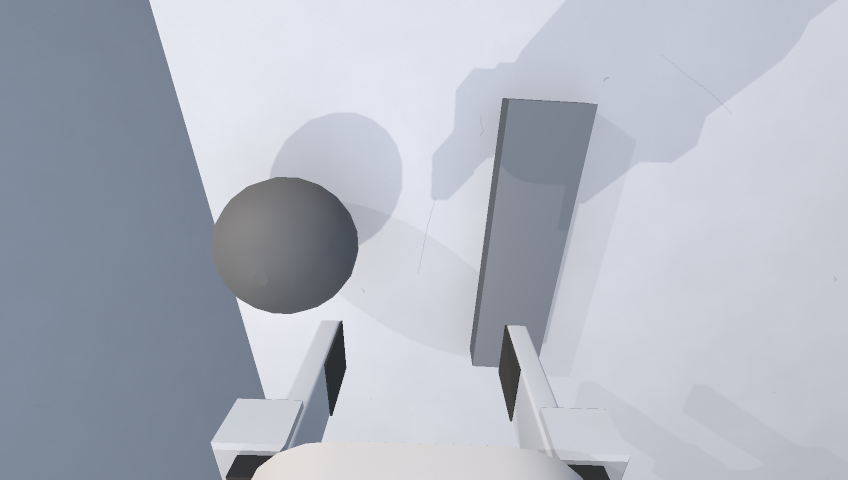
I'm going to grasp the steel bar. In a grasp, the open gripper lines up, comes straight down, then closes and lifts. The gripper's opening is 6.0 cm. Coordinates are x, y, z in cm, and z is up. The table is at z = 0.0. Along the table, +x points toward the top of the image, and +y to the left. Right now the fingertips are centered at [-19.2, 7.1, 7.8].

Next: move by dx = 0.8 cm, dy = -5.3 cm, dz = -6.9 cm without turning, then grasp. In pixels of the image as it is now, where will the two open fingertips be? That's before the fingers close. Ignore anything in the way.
[467, 249] and [577, 252]

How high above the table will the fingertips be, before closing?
0.9 cm

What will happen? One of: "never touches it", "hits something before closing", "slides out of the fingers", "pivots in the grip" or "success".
success

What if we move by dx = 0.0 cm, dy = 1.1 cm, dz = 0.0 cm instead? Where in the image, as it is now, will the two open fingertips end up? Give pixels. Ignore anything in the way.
[317, 344] and [473, 349]

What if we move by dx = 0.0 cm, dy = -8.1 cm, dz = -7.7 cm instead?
[513, 256] and [616, 259]

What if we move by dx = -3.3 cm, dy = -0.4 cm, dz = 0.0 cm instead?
[360, 407] and [503, 411]
